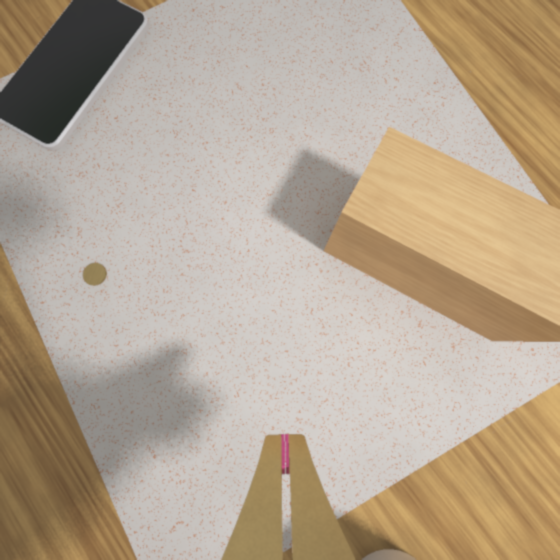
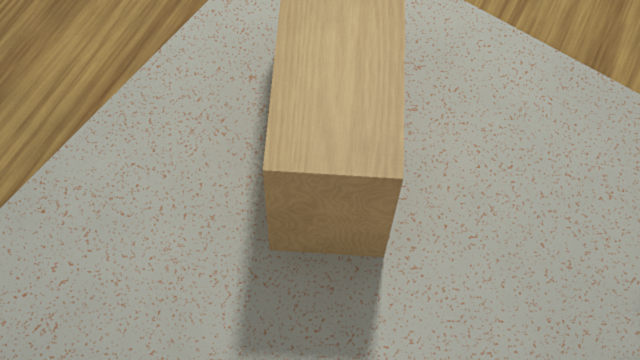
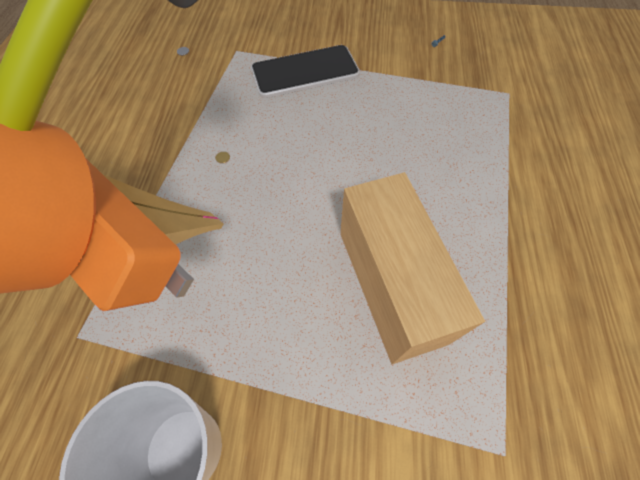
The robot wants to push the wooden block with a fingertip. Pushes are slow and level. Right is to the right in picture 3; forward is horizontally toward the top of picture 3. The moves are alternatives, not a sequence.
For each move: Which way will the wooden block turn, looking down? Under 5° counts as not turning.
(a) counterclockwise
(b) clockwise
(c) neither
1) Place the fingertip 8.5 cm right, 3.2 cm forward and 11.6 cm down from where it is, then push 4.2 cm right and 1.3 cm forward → b
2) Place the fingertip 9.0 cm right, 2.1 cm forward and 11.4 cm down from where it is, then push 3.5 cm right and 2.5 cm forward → b
